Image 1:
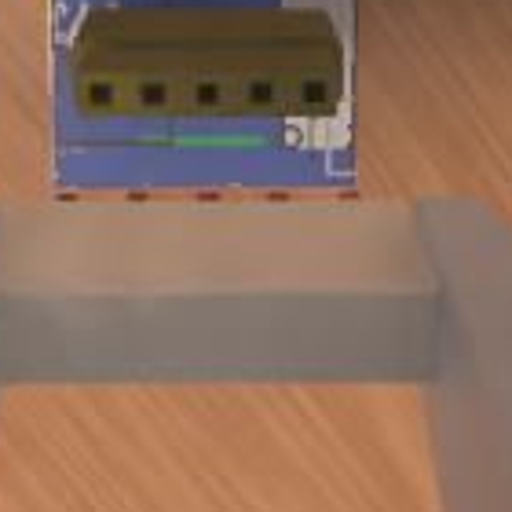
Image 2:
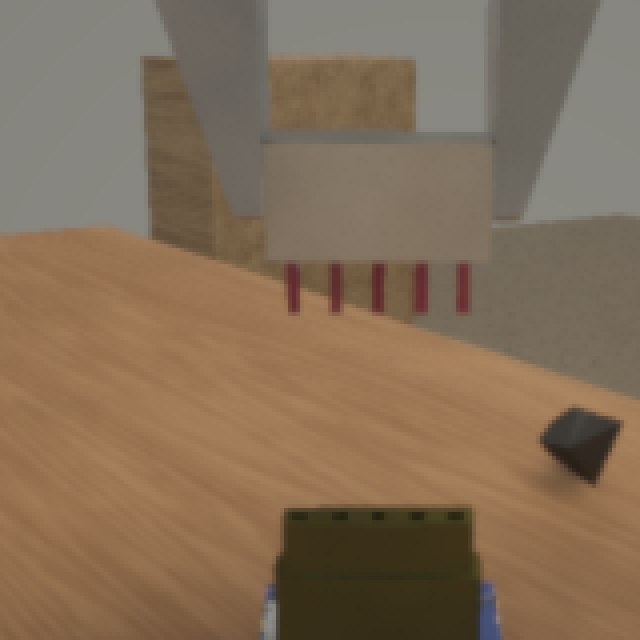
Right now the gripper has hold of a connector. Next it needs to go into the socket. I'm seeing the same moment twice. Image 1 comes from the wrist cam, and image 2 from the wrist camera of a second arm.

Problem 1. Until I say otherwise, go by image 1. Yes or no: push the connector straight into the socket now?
Yes. It's lined up and straight, so slide it straight in.
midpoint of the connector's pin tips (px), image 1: [208, 202]
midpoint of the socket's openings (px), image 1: [207, 94]
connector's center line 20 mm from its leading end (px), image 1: [208, 275]
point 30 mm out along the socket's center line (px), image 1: [207, 160]
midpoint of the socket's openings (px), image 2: [378, 514]
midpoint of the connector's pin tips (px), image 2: [378, 311]
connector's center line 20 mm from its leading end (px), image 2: [378, 209]
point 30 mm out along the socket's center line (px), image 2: [378, 381]
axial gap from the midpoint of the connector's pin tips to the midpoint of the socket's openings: 45 mm
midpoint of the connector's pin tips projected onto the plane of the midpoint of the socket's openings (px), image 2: [378, 514]
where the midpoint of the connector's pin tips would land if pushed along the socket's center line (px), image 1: [207, 94]
